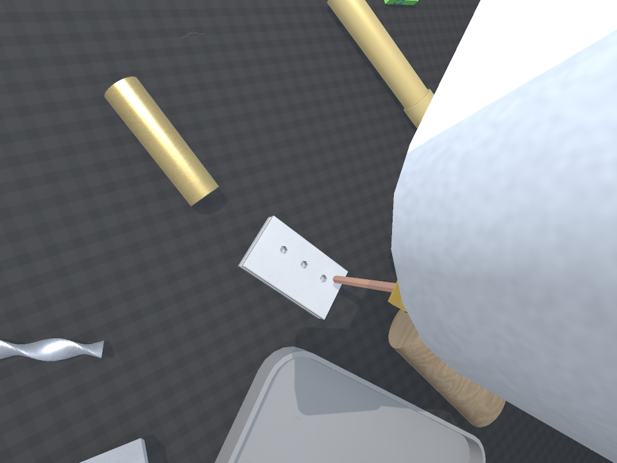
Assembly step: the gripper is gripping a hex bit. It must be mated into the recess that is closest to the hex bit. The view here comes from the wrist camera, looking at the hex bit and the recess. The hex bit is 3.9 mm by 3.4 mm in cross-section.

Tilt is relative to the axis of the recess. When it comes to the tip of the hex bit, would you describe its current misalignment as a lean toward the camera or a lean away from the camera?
Away
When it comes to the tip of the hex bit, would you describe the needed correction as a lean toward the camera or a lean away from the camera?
Toward
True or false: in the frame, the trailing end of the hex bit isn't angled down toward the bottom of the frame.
False
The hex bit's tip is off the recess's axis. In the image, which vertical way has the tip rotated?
Up
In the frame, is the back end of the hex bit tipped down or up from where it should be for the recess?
down
